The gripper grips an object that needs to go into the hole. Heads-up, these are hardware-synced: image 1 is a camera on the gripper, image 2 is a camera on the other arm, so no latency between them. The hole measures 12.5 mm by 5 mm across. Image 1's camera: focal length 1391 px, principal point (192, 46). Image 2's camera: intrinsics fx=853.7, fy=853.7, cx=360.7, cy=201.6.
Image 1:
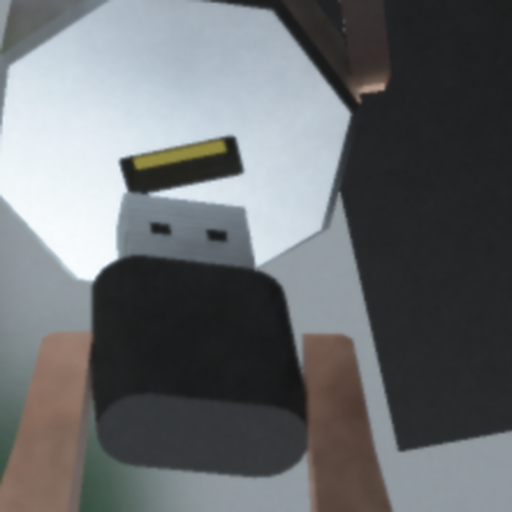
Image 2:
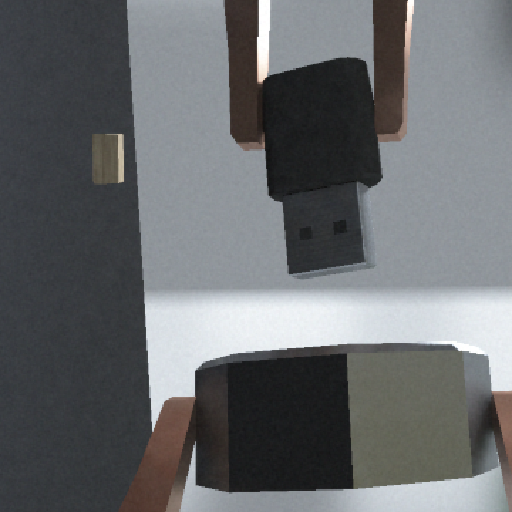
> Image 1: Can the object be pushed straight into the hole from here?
Not yet. Tilt the object's tail end 3 degrees left, pivoting on its tip. Roll it 24 degrees counterclockwise, as seen from its tail end. Shift the object 1.6 mm away from the camera. Then push it straight in.

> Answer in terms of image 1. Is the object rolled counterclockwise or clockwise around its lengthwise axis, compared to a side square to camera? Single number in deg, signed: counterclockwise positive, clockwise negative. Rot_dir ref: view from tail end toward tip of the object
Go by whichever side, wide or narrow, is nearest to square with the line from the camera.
-16

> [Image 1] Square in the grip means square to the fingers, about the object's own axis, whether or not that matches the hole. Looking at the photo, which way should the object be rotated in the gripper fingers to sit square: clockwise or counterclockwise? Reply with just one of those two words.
counterclockwise

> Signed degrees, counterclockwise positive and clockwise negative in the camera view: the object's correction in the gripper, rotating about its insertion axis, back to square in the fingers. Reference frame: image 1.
12°

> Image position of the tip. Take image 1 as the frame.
(180, 217)

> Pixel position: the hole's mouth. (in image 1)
(181, 166)

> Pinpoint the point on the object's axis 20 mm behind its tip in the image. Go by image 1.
(195, 352)

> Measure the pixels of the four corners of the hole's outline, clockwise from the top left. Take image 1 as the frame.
(117, 158), (235, 134), (245, 174), (129, 197)

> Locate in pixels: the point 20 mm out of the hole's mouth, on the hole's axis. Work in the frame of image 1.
(185, 284)

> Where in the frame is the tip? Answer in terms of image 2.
(332, 272)

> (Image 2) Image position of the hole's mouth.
(337, 355)

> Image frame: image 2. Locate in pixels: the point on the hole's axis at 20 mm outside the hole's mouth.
(330, 216)

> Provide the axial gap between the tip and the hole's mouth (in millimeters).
11.6 mm

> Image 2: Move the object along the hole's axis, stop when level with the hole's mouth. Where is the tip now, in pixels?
(336, 355)

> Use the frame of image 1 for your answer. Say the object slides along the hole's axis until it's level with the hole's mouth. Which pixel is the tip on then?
(178, 153)
